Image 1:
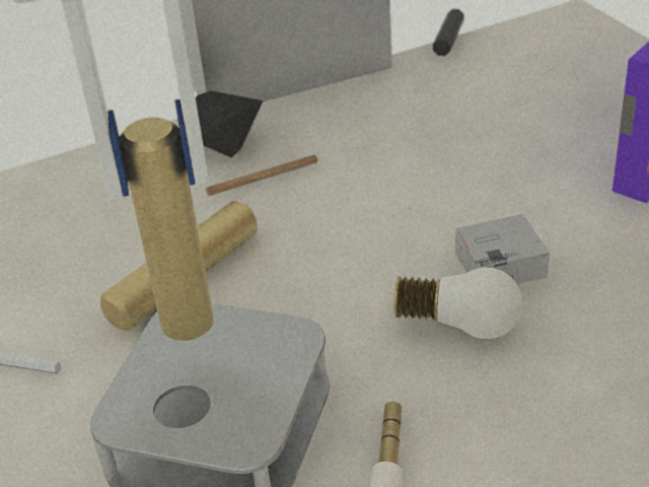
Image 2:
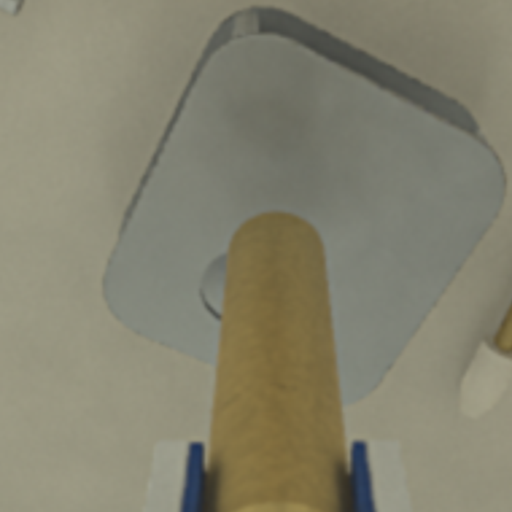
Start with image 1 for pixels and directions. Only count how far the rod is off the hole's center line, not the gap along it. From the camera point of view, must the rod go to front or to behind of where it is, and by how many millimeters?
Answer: To front, 18 mm
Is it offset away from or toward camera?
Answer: Away
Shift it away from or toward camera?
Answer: Toward
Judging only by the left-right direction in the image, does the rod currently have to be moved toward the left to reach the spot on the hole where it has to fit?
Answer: Yes
